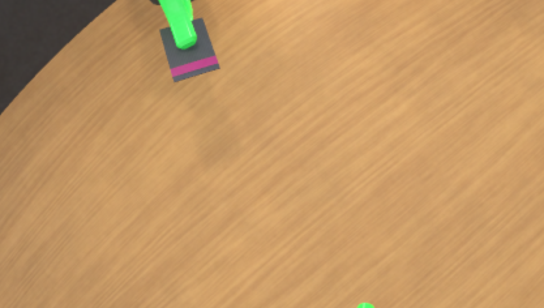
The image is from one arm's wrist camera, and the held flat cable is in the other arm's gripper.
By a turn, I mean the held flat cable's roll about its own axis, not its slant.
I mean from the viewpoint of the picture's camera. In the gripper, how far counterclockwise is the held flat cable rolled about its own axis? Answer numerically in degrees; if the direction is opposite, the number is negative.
-17
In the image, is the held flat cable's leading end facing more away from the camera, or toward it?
toward
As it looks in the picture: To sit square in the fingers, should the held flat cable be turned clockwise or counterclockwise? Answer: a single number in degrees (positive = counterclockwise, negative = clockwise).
17
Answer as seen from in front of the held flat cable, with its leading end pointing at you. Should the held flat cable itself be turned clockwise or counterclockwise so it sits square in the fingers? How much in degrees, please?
17° counterclockwise
